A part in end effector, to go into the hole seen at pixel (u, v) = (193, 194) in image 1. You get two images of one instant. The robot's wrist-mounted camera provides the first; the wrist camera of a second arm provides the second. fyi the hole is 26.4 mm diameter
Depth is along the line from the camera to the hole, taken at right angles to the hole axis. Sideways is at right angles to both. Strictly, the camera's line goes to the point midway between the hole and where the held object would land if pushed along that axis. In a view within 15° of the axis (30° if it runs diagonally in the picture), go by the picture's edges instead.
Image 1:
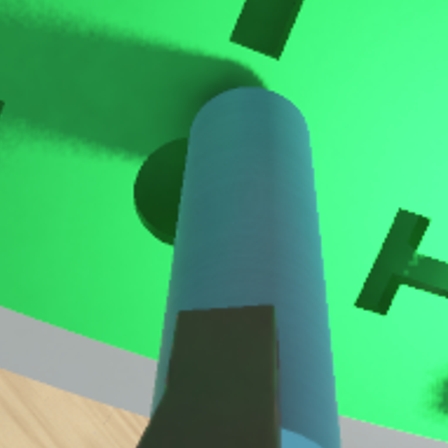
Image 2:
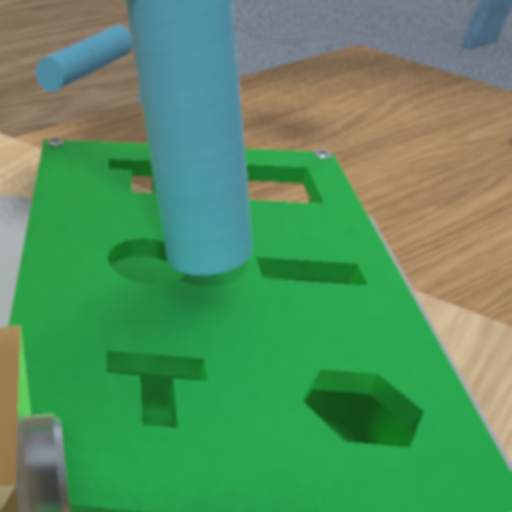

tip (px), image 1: x=249, y=141
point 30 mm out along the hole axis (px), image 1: x=206, y=239
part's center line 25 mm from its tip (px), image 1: x=248, y=202
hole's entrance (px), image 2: x=148, y=260
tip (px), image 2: x=209, y=251
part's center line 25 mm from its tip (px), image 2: x=200, y=178
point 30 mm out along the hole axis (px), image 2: x=161, y=176
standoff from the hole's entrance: 8.1 mm
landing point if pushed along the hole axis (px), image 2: x=204, y=273
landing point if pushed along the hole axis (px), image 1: x=244, y=132
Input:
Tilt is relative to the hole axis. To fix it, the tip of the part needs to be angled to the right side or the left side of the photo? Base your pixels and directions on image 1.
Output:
It needs to be angled to the left side.
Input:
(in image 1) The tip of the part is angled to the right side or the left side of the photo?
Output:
It is angled to the right side.
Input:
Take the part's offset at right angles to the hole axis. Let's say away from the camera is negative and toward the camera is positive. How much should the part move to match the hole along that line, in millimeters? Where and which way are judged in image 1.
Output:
-8.6 mm
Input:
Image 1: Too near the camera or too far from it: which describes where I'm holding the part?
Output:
Too near the camera.
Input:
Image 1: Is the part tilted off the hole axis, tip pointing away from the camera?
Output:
no
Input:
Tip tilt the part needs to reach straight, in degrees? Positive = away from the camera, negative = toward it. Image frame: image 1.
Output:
+9°
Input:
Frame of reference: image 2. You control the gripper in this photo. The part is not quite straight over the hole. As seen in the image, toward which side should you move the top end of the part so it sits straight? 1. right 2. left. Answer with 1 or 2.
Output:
1
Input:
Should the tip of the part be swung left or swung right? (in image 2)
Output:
It should be swung left.
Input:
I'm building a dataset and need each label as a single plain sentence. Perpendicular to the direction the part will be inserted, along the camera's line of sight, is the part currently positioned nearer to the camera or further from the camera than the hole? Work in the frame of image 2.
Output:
It is positioned nearer to the camera.
